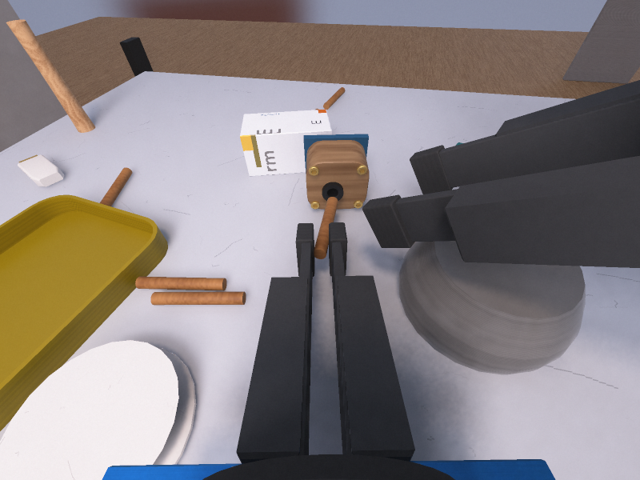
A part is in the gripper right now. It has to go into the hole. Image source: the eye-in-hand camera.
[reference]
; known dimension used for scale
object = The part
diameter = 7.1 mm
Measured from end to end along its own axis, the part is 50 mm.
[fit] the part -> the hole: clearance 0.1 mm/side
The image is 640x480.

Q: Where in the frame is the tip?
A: (332, 201)
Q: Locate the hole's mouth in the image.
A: (332, 193)
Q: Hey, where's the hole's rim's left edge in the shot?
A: (327, 194)
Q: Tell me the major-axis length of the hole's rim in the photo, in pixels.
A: 11 px
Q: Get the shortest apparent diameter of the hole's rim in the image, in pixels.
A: 9 px
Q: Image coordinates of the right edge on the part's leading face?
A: (338, 201)
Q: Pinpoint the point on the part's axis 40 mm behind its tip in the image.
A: (322, 241)
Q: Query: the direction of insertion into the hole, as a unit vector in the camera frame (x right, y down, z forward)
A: [-0.01, -0.75, 0.66]
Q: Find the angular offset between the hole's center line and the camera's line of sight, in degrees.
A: 39 degrees
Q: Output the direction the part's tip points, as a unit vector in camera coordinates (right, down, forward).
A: [0.17, -0.67, 0.72]
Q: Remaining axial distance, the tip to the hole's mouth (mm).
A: 9 mm
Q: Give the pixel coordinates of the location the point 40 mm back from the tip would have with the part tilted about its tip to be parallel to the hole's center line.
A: (335, 248)
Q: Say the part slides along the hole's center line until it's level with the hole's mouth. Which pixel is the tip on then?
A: (332, 192)
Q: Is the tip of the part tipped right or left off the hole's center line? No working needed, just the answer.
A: right
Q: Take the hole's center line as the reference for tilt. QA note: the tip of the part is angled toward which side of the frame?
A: Right
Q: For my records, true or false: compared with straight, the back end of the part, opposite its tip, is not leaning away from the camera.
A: True
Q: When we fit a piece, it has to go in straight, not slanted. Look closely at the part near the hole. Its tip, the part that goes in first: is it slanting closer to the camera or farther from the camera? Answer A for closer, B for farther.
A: B
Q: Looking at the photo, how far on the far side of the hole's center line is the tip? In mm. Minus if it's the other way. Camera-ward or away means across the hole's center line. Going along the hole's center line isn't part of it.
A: -1
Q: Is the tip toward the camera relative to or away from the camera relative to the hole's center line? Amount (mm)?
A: toward, 1 mm
